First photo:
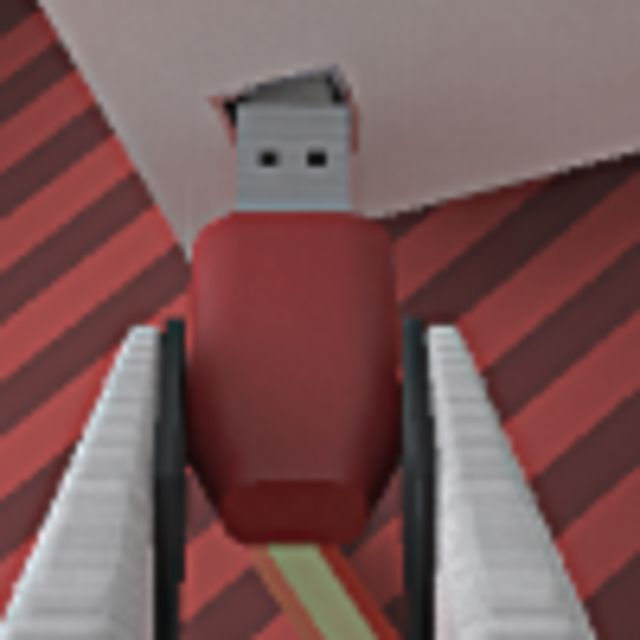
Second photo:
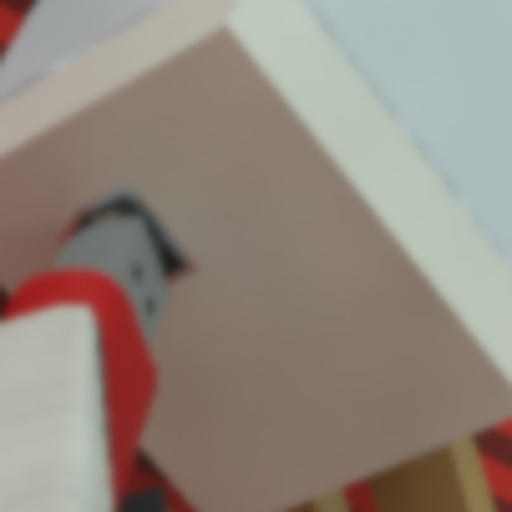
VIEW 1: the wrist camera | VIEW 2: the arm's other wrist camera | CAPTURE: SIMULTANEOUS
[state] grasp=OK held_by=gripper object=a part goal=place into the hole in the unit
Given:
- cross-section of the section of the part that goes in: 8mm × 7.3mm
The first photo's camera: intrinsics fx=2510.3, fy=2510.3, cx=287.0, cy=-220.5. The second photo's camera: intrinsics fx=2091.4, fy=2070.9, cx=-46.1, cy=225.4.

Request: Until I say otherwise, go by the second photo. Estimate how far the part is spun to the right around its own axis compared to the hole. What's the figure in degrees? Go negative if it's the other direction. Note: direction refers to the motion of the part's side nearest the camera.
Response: 20

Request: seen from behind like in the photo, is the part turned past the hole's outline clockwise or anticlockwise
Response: clockwise
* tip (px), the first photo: (292, 140)
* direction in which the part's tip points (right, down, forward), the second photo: [0.26, -0.52, 0.81]
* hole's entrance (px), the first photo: (293, 121)
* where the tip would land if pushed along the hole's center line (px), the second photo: (121, 247)
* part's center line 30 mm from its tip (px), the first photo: (294, 461)
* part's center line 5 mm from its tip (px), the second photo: (104, 292)
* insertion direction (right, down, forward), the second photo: [0.31, -0.55, 0.78]
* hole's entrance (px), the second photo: (122, 248)
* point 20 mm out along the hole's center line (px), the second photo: (59, 388)
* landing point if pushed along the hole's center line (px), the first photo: (292, 121)

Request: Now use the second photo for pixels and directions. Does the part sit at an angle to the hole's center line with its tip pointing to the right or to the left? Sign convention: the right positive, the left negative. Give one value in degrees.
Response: -2
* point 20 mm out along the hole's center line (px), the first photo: (300, 333)
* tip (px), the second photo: (116, 260)
